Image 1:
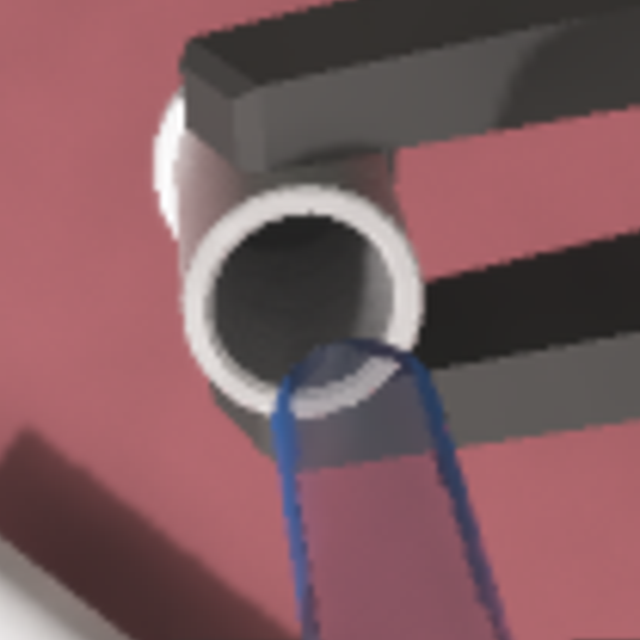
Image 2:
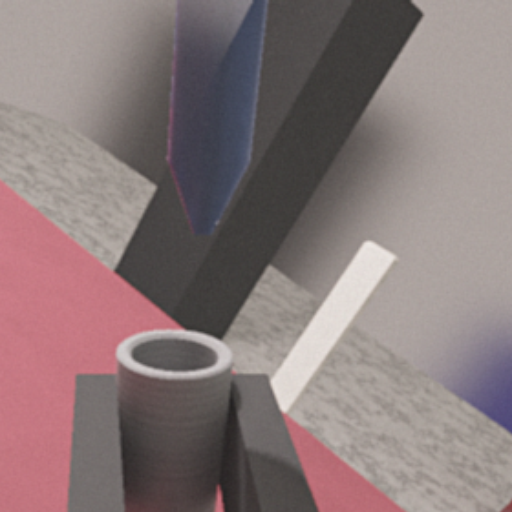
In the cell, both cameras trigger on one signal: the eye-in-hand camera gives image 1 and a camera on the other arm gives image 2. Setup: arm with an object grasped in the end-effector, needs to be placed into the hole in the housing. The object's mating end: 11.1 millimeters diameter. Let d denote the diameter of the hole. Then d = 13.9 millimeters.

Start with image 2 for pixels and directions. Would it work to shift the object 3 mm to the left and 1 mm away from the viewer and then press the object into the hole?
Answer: Yes. It's already straight, so go ahead.
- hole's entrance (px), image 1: (303, 306)
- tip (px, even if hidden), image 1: (344, 364)
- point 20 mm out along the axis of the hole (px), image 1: (322, 404)
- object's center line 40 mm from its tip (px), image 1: (402, 625)
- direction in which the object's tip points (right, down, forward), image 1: [0.01, -0.51, 0.86]
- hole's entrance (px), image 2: (174, 351)
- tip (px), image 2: (202, 232)
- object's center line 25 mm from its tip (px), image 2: (218, 35)
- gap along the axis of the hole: 19 mm
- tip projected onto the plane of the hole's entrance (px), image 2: (191, 356)
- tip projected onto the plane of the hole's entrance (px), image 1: (323, 272)

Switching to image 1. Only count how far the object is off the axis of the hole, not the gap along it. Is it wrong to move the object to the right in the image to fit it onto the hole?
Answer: Yes

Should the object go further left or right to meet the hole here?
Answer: left
